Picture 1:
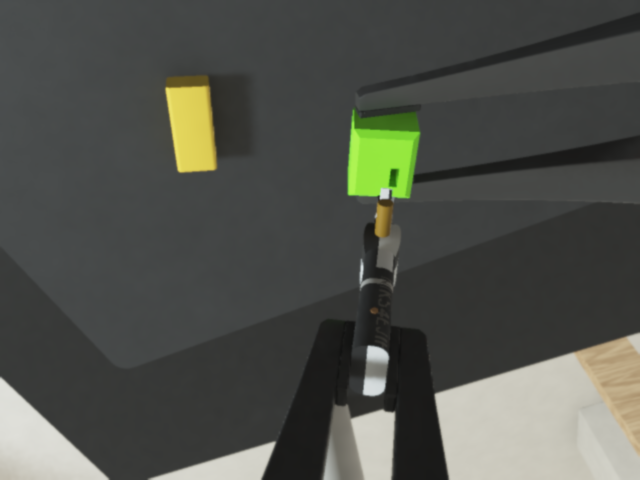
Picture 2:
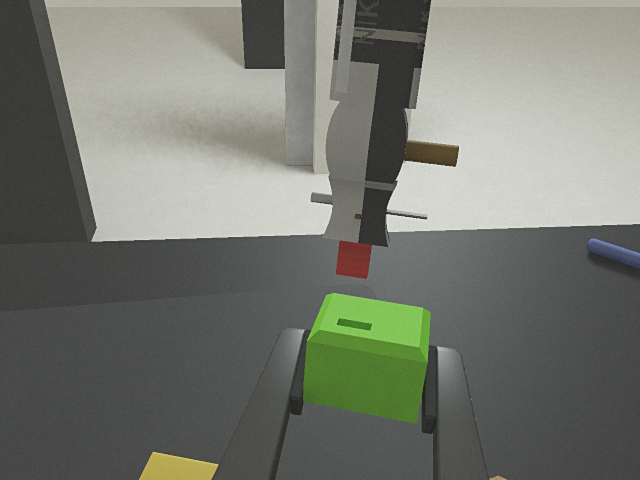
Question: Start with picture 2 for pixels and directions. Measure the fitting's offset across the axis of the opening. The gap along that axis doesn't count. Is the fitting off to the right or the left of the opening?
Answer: It's off to the left.
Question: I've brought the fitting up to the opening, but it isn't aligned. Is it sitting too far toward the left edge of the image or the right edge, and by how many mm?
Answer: The left edge, 2 mm
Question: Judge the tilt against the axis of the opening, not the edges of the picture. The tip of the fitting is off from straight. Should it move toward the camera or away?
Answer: away
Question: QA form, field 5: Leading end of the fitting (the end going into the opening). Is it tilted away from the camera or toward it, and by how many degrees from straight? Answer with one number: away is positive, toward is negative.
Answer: -6.2°
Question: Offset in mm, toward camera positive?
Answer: -3 mm
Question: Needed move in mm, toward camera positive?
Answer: 3 mm
